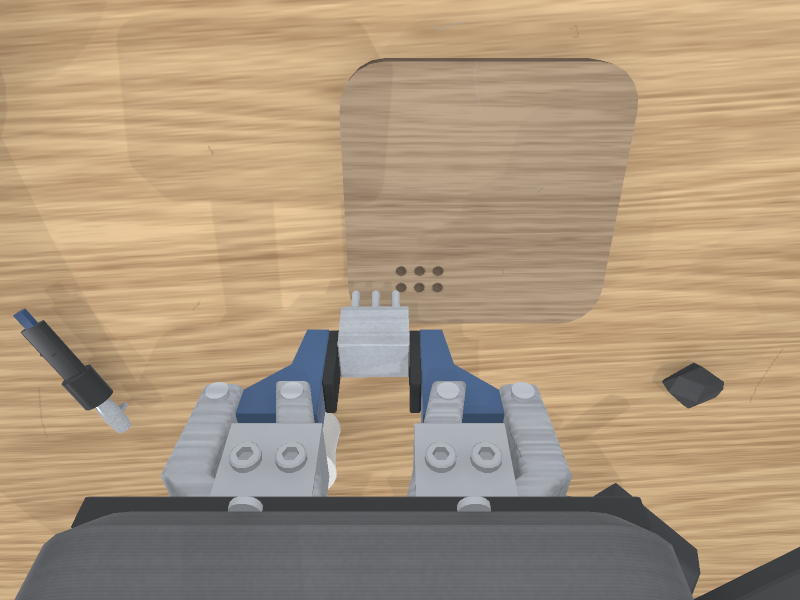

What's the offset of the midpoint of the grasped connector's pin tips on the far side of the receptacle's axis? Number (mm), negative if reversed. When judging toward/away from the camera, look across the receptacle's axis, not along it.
1
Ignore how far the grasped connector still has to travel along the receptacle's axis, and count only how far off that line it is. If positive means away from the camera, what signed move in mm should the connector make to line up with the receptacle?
-1 mm
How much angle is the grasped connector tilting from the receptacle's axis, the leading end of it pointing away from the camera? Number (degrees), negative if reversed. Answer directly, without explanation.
-13
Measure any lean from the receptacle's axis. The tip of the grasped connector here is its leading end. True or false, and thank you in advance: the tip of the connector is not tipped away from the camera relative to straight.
True
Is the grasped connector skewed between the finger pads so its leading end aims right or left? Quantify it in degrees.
left, 1 deg
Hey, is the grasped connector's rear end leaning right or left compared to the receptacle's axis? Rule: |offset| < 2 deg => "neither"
neither
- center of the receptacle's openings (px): (419, 279)
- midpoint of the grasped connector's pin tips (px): (376, 301)
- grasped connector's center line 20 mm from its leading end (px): (374, 357)
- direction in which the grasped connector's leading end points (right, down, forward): [-0.01, -0.65, 0.76]
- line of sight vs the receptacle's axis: 26 deg
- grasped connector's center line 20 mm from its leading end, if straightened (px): (372, 342)
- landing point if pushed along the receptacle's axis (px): (377, 282)
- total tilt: 13 deg
